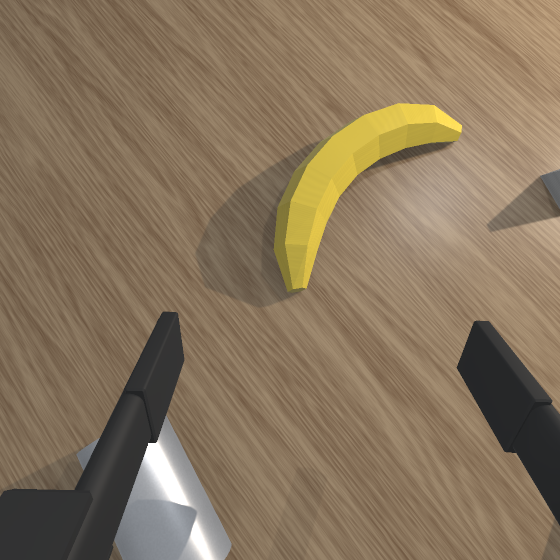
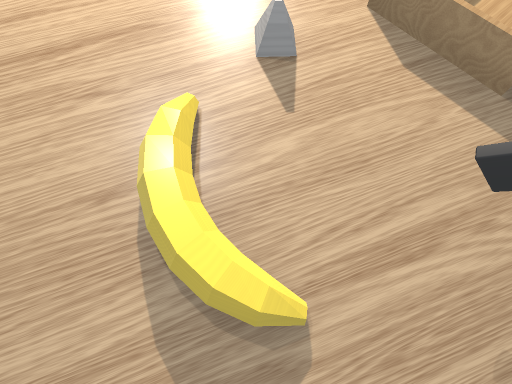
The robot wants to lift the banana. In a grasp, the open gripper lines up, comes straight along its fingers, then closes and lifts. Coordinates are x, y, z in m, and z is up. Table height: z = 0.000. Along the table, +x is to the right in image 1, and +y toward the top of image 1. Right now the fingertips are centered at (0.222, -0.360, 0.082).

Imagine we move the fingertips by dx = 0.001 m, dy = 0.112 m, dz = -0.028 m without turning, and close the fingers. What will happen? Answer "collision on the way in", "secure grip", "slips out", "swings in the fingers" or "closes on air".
closes on air

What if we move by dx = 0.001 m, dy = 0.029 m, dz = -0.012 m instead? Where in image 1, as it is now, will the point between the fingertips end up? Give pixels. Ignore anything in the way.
(320, 270)

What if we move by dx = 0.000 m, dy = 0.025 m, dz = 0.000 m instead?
(321, 271)

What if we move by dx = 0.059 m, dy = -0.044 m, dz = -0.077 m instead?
(419, 440)

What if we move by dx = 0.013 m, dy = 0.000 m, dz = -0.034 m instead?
(342, 346)

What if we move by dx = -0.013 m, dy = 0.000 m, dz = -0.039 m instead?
(283, 348)

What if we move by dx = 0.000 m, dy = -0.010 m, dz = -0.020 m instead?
(317, 370)

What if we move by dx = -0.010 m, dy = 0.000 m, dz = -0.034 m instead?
(290, 347)
